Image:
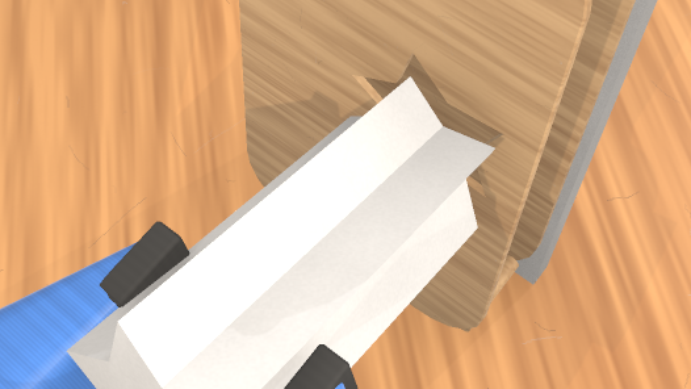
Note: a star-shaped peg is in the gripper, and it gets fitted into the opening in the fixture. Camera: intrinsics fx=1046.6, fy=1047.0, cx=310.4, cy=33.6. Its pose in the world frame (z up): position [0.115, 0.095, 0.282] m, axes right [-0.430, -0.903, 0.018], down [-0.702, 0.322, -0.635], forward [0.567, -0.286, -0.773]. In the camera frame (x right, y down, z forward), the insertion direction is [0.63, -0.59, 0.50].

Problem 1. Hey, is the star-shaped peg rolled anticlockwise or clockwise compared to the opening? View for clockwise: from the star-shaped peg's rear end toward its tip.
Anticlockwise
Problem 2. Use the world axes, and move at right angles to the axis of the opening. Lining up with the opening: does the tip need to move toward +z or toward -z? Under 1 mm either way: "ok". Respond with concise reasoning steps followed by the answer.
Move to the right ≈ -3.7 mm, along [-0.86, -0.41, -0.29]
Move further from the camera ≈ 2.6 mm, along [0.27, 0.13, -0.96]
z: -3.7 × -0.29 + 2.6 × -0.96 = -1.4 mm
Final answer: -z
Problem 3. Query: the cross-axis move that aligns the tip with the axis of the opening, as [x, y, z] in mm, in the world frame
[3.9, 1.9, -1.4]
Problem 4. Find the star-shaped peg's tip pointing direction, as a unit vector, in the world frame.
[0.42, -0.88, -0.24]
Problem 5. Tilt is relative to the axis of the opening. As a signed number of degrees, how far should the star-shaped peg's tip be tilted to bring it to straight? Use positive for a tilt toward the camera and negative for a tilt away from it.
+13°
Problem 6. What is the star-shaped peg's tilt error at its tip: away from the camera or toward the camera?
The tip is off by 13° away from the camera.
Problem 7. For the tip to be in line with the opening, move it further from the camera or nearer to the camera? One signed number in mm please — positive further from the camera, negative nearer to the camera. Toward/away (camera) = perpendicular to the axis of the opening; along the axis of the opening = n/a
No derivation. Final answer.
+2.6
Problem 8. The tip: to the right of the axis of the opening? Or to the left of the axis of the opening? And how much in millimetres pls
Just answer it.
Right, 3.7 mm
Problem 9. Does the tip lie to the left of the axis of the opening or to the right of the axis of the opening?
Right
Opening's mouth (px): [428, 124]
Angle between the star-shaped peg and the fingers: 21 degrees
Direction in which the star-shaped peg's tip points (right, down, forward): [0.61, -0.43, 0.67]
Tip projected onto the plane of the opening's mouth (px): [444, 131]
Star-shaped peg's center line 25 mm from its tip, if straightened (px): [352, 234]
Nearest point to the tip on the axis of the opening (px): [406, 148]
